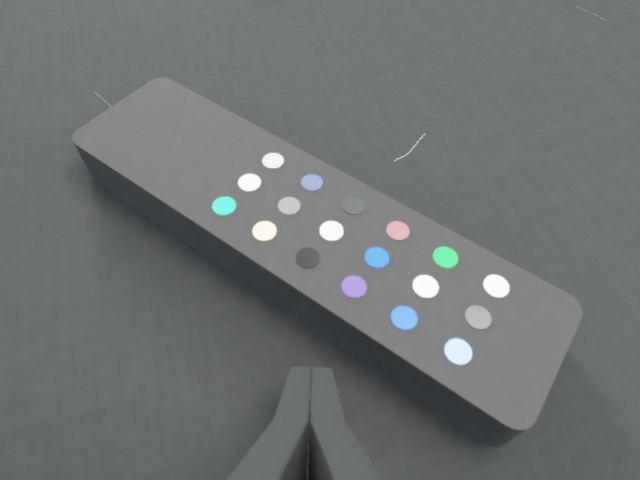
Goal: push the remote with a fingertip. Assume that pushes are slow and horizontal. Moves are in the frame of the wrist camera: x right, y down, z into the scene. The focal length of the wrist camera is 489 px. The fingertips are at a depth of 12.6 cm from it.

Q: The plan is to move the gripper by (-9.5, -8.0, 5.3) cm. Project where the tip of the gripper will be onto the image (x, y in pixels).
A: (52, 131)

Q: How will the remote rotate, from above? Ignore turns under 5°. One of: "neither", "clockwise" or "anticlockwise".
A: neither

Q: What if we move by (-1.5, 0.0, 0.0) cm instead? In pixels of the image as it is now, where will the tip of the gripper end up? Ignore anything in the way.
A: (252, 397)
